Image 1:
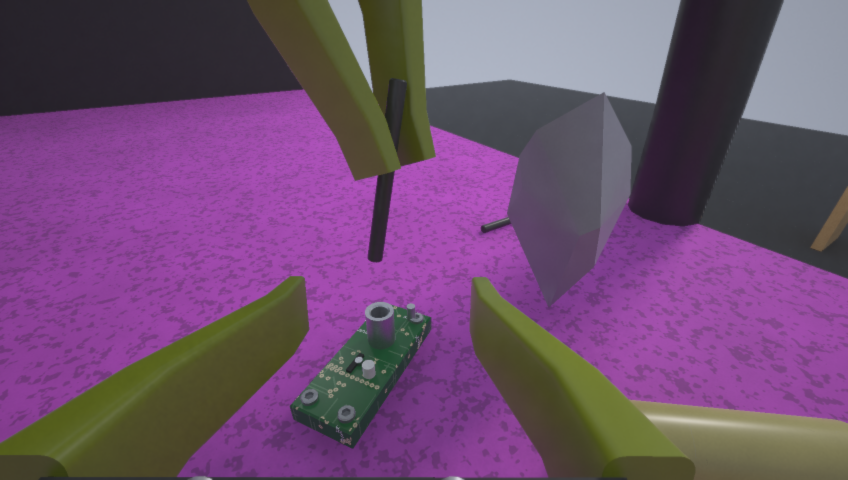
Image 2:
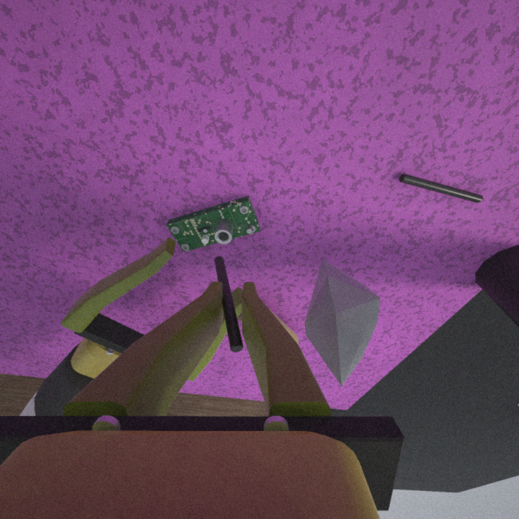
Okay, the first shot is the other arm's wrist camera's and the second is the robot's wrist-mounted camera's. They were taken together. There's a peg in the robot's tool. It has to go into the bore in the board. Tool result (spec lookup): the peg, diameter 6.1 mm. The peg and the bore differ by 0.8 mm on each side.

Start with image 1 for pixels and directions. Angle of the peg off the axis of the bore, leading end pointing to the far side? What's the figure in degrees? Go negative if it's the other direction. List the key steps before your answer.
If it were straight, the peg would be seen about 57° from end-on
It's seen about 66° from end-on
Its back end leans 66 - 57 = 9° to the far side, so its leading end points to the near side
=> -9
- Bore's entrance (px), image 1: (379, 311)
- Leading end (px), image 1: (374, 260)
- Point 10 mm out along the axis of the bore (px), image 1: (377, 292)
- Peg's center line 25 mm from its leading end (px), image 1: (382, 199)
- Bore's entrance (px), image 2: (223, 237)
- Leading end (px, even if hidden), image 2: (218, 259)
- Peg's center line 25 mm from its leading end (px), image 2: (224, 285)
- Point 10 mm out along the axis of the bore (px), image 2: (221, 245)
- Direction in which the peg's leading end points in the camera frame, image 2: [-0.24, -0.61, 0.75]
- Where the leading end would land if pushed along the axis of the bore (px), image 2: (223, 237)
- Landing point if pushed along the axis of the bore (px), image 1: (379, 310)
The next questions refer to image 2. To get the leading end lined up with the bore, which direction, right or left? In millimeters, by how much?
0.0 mm
